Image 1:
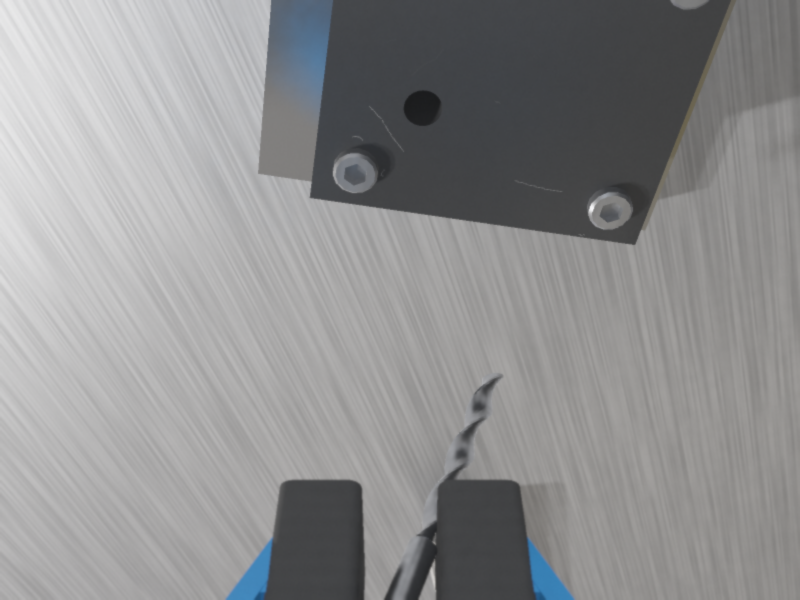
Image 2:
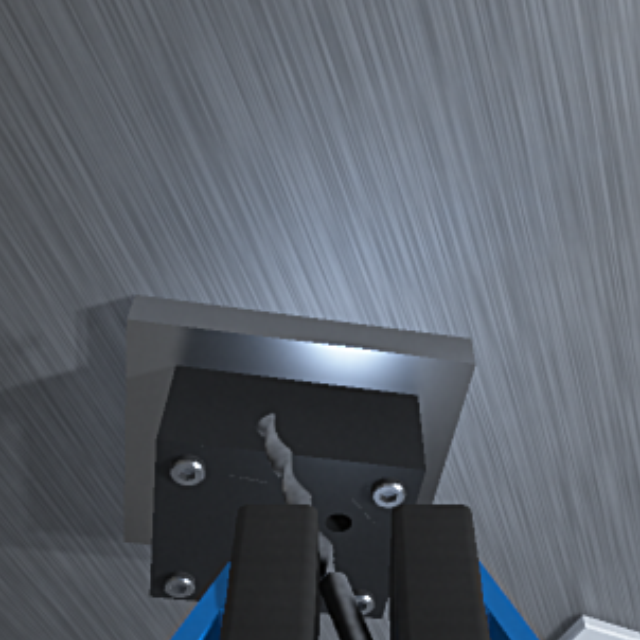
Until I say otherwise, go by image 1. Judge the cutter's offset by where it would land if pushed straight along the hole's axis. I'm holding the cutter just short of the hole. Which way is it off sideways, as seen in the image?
Right.
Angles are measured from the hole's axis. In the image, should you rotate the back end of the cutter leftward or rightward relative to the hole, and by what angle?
Rightward, 19.4°
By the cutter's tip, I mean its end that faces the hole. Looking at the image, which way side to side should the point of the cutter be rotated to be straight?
Left
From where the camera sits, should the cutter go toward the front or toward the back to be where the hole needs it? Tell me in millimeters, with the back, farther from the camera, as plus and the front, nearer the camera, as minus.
-35.3 mm
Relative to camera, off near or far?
Far
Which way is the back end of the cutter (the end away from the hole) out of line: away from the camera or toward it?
Toward it
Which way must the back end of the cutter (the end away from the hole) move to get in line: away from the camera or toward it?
Away from the camera
